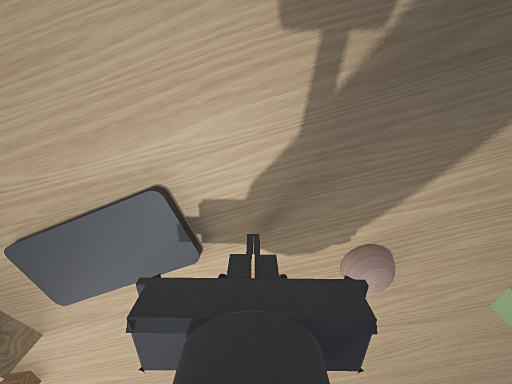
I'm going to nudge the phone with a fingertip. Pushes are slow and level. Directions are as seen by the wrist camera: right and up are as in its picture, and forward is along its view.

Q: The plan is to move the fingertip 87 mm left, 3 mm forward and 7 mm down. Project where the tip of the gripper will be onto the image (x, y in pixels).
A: (148, 246)

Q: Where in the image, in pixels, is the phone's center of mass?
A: (105, 252)

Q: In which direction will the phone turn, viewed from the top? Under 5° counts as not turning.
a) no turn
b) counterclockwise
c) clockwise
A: a
